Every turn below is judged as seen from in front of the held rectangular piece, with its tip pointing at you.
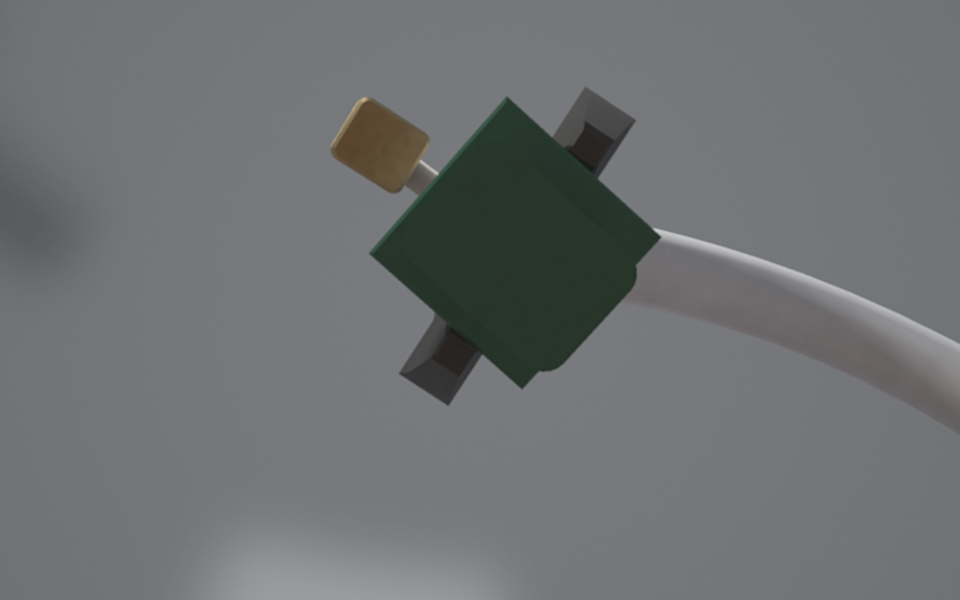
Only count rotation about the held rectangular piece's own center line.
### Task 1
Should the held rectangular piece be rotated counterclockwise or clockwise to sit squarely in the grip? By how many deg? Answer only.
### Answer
counterclockwise, 8.7°
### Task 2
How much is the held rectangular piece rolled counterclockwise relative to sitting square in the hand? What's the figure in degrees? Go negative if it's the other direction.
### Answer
-8.7
